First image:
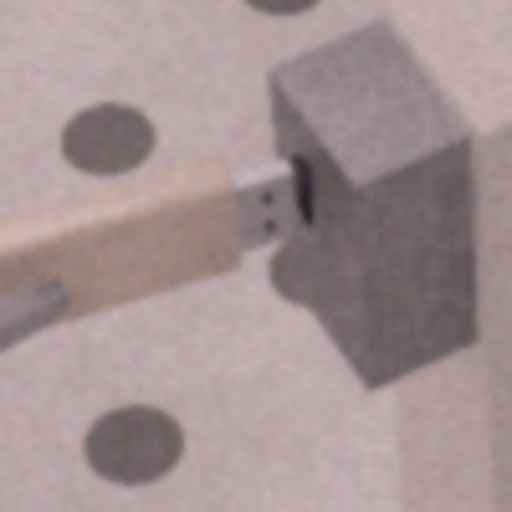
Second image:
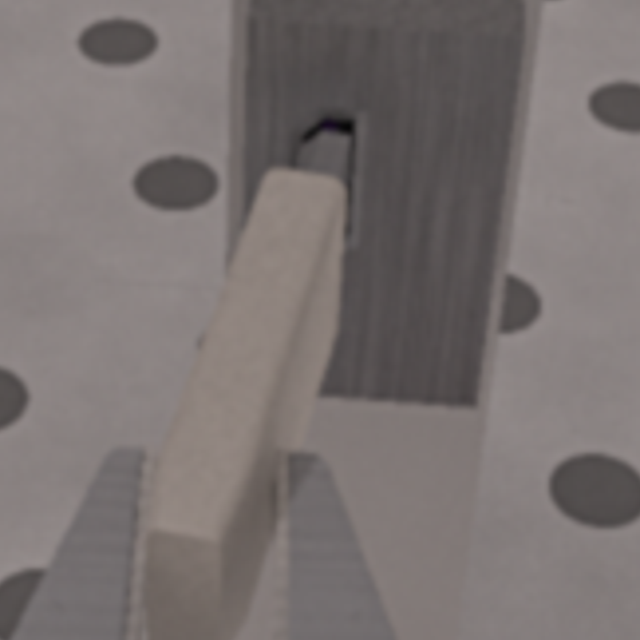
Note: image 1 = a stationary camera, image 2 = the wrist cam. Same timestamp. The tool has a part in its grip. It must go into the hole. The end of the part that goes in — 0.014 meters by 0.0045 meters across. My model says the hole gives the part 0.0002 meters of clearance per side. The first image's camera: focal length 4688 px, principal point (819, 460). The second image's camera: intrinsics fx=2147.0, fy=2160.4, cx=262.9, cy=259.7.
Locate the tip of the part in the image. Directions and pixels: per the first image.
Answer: (292, 192)
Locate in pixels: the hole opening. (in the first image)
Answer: (302, 187)
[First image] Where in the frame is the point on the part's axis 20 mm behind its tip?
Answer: (155, 233)
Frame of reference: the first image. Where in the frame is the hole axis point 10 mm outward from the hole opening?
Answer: (238, 216)
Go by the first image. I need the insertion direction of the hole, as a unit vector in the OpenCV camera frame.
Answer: [0.84, -0.42, 0.34]
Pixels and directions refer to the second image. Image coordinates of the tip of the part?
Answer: (324, 190)
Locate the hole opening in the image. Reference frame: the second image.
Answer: (326, 179)
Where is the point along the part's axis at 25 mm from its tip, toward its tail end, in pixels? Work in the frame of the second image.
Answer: (261, 372)
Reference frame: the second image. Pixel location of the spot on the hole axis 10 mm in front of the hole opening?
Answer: (319, 249)
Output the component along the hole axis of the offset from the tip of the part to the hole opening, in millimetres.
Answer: 1.5
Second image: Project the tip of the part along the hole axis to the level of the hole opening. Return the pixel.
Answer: (325, 179)
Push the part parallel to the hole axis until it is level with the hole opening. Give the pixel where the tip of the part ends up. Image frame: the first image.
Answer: (301, 187)
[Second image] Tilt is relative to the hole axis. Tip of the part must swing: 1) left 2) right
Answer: 1
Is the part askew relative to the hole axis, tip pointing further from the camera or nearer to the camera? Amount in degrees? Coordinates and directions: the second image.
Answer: 0 deg
